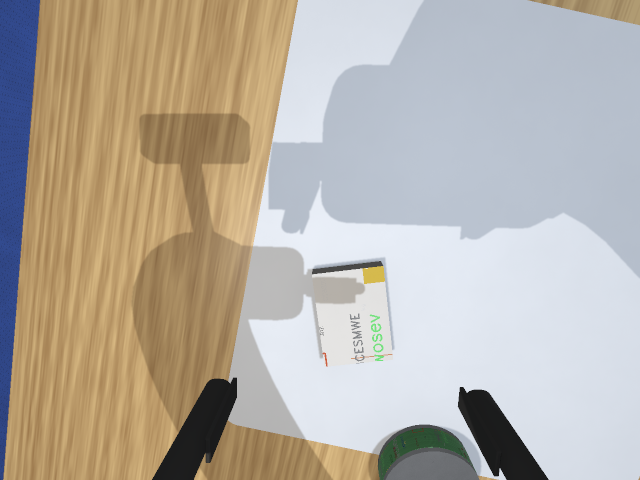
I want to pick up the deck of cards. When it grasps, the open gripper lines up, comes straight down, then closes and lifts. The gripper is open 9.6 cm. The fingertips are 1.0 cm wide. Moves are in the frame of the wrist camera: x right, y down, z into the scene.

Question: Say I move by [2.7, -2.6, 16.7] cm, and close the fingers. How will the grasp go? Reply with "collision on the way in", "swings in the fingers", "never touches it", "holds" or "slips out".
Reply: holds
